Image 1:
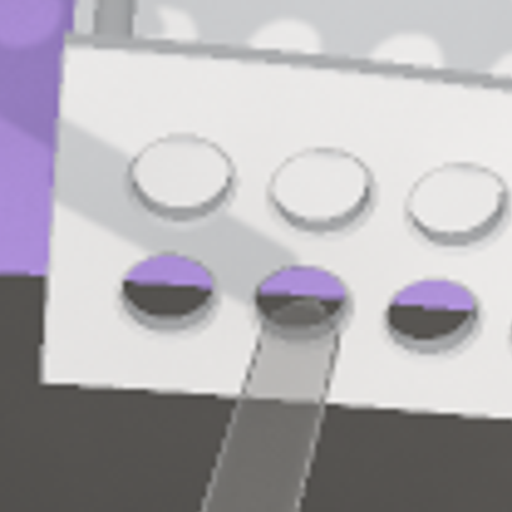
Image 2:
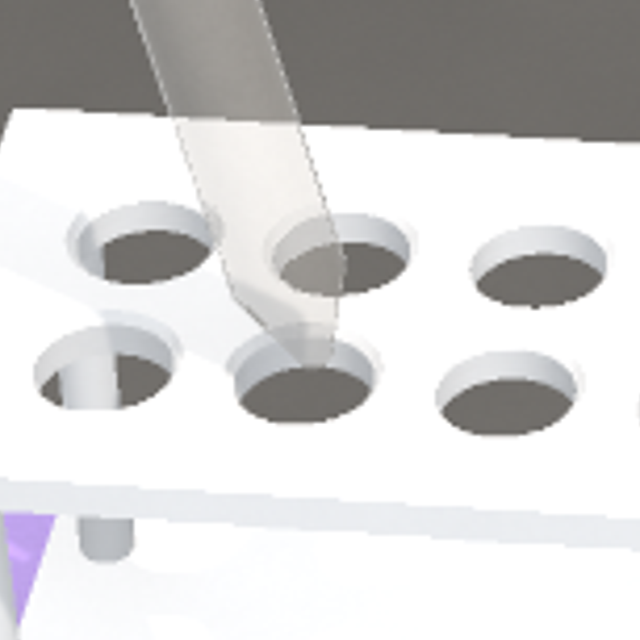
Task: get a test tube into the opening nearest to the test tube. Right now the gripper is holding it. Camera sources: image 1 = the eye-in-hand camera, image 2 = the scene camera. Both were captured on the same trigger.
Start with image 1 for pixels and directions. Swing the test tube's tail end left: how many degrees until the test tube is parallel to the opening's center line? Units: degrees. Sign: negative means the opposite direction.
-11

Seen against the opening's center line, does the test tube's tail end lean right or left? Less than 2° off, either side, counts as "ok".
left

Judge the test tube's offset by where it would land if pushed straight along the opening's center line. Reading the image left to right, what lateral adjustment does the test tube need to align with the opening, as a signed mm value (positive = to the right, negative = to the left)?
-1 mm

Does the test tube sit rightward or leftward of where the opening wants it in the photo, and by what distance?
Rightward, 1 mm

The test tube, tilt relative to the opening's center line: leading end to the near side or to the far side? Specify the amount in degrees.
6° to the far side

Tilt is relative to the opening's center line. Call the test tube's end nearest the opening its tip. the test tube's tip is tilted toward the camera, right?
no

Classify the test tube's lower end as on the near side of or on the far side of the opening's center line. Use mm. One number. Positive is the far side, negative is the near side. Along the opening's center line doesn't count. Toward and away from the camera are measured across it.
-1

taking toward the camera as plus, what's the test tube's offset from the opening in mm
+1 mm
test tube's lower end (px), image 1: (310, 304)
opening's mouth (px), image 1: (301, 309)
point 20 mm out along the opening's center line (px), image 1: (311, 407)
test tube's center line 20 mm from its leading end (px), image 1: (285, 389)
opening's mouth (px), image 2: (303, 373)
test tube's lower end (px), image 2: (317, 361)
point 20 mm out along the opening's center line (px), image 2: (285, 182)
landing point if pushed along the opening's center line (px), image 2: (317, 365)
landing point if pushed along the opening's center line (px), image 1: (310, 302)
